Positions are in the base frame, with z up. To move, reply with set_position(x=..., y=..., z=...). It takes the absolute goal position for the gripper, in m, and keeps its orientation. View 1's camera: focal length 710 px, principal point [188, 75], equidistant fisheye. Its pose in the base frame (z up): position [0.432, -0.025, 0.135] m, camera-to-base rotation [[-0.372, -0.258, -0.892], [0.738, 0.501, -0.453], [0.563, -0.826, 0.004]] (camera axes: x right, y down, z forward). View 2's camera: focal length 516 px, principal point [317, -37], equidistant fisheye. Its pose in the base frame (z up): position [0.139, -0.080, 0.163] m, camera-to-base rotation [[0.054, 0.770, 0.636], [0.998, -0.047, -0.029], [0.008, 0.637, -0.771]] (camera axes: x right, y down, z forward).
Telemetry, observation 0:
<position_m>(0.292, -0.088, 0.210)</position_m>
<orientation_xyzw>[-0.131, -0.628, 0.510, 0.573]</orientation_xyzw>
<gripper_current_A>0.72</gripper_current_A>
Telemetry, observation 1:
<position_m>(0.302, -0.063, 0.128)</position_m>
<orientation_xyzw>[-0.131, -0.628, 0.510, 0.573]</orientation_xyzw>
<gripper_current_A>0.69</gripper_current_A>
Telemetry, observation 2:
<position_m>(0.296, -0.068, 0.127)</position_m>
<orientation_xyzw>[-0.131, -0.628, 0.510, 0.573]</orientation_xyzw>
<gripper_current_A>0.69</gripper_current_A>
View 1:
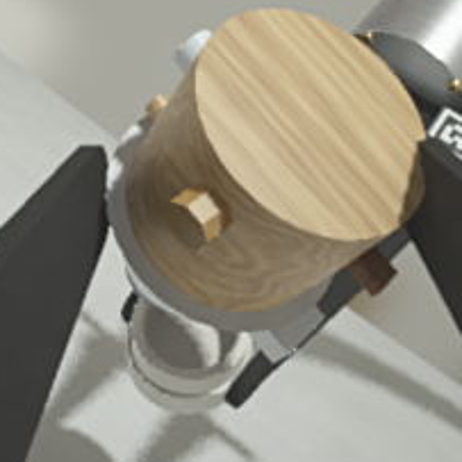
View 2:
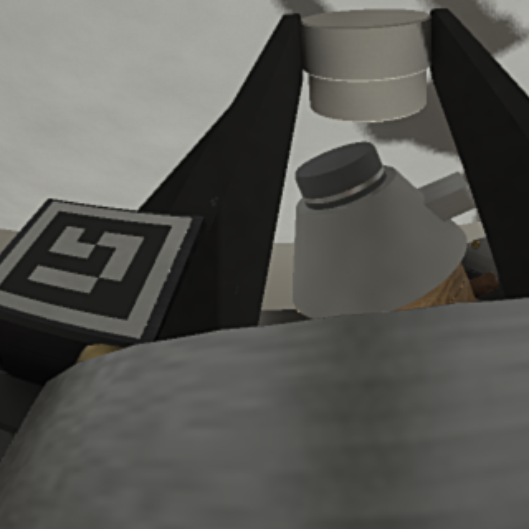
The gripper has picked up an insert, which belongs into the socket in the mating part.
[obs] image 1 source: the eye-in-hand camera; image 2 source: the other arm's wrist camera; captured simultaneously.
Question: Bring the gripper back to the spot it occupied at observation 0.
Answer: set_position(x=0.292, y=-0.088, z=0.210)
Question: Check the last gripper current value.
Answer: 0.69 A
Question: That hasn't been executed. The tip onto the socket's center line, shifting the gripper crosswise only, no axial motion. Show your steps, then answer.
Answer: Now at (0.296, -0.068, 0.127)
Move by (0.001, 0.010, -0.001)
x: 0.296 + 0.001 = 0.297
y: -0.068 + 0.010 = -0.058
z: 0.127 - 0.001 = 0.126
So: set_position(x=0.297, y=-0.058, z=0.126)
